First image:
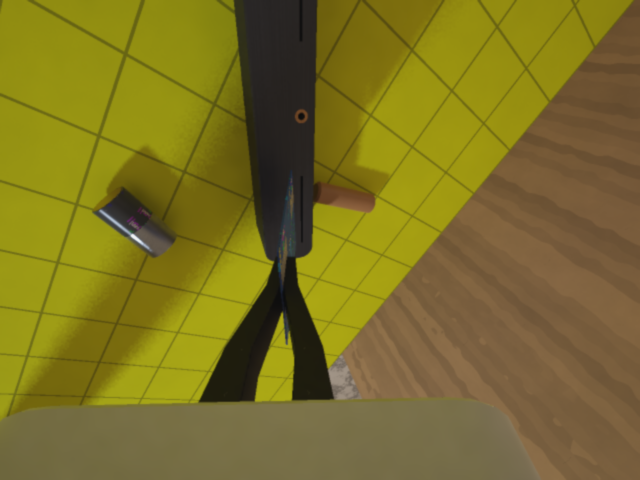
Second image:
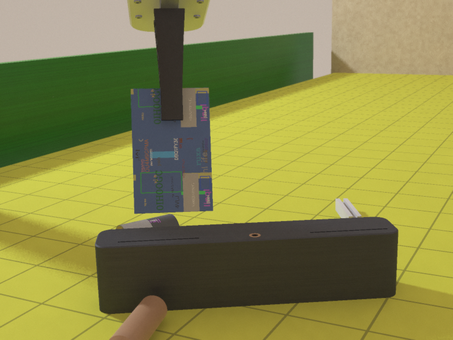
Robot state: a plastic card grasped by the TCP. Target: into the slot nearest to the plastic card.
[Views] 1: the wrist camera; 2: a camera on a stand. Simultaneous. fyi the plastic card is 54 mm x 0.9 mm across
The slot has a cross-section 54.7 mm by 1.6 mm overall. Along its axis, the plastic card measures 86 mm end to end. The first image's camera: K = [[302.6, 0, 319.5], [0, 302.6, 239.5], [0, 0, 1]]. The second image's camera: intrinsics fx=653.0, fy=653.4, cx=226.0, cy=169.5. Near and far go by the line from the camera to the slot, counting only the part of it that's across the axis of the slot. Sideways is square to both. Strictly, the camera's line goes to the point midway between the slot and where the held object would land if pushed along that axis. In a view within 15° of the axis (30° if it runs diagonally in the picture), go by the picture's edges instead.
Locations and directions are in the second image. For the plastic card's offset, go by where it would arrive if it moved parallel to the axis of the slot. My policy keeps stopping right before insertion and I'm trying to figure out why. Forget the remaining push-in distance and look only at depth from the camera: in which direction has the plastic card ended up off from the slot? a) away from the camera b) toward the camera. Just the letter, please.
a
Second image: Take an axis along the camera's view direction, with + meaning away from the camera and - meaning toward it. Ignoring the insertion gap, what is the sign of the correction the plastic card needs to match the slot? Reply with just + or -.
-
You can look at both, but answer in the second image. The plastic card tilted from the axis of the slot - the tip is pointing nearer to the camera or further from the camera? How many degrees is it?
17° nearer
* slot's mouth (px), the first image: (301, 211)
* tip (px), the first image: (293, 209)
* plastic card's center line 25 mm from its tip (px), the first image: (291, 229)
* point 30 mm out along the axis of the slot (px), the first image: (314, 232)
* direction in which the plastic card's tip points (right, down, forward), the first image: [-0.02, -0.55, 0.84]
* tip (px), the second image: (173, 212)
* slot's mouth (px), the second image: (158, 240)
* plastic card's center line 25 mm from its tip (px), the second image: (172, 176)
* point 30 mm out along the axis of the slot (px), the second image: (156, 197)
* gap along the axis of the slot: 15.9 mm
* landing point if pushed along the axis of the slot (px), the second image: (174, 234)
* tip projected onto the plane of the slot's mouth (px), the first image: (287, 199)
